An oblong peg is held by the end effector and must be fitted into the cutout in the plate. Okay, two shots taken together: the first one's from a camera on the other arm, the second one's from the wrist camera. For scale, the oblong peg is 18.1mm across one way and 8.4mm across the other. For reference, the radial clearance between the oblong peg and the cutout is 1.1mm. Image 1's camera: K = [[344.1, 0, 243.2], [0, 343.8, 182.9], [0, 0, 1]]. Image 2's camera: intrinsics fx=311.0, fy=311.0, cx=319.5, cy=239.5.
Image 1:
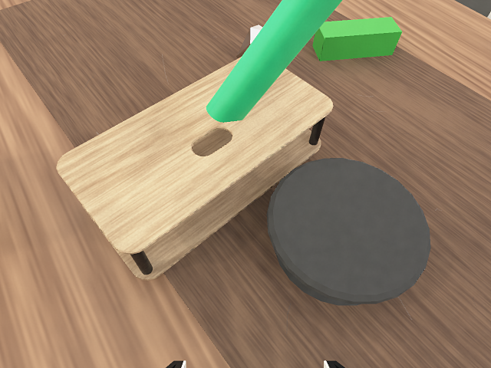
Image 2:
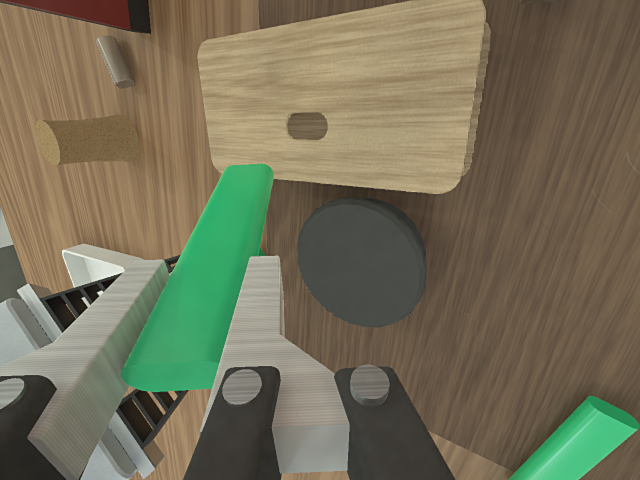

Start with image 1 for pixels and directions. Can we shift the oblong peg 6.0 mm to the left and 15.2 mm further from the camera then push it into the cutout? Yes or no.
No. Swing the oblong peg's back end 34° to the left and 7° nearer to the camera, pivoting on its tip. Then make that move, and push it straight in.
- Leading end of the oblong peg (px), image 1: (225, 112)
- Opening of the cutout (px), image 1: (212, 140)
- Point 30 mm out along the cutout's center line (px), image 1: (208, 87)
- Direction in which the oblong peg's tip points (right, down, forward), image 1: [-0.57, 0.57, 0.59]
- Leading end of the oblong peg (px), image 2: (248, 175)
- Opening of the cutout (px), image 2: (305, 126)
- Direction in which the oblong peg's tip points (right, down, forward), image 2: [-0.03, -0.60, 0.80]
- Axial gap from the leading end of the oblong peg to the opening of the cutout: 31.7 mm
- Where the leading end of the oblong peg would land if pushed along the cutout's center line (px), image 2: (297, 164)
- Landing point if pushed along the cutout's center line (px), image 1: (227, 167)
